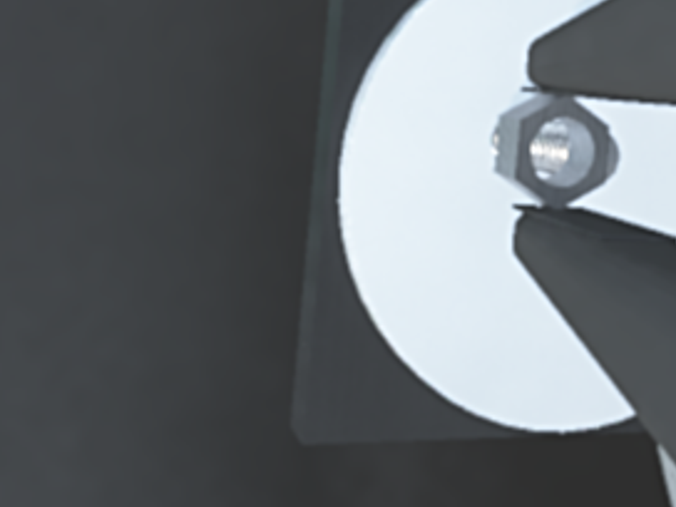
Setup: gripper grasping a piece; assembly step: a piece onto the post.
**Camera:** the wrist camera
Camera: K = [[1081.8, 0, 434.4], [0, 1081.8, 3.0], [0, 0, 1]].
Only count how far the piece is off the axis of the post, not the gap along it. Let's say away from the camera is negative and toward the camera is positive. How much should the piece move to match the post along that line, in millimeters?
-9 mm
